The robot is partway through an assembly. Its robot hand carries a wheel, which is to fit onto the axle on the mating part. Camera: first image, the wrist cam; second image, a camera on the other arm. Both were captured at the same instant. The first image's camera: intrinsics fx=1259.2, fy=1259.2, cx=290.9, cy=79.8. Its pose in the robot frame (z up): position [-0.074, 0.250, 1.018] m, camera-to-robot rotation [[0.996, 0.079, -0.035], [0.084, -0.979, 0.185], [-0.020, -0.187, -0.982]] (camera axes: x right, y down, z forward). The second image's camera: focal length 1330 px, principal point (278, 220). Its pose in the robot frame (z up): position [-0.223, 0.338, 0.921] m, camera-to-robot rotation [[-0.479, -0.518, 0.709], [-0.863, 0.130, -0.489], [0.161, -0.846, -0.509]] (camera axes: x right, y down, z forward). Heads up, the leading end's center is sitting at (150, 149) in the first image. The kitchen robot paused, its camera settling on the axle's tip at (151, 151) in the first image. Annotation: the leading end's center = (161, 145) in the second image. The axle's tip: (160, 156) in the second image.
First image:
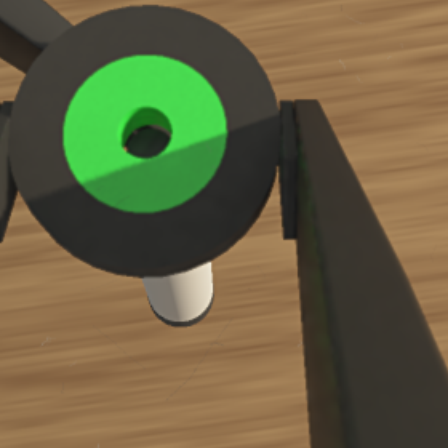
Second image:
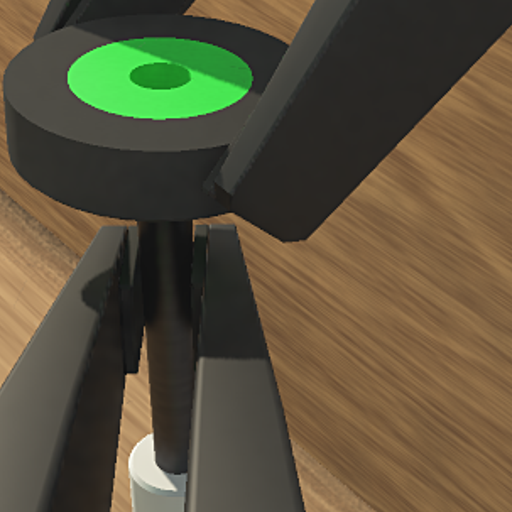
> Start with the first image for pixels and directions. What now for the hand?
Tilt the wheel's tail end 2 deg away from the viewer, pivoting on its leading end. Then slide it straight on.
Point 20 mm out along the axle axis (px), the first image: (141, 105)
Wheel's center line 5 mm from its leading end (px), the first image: (147, 140)
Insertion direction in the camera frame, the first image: [-0.04, 0.34, 0.94]
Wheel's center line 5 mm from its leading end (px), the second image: (160, 108)
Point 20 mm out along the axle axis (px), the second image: (151, 1)
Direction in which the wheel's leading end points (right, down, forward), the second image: [-0.04, 0.85, 0.53]
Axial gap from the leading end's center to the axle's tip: 1 mm
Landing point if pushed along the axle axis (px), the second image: (161, 156)
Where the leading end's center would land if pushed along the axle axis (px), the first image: (150, 152)
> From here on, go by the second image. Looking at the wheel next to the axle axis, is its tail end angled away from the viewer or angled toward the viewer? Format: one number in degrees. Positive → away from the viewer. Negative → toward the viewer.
1
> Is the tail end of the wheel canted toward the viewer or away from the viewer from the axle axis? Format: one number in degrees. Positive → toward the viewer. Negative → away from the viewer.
-1
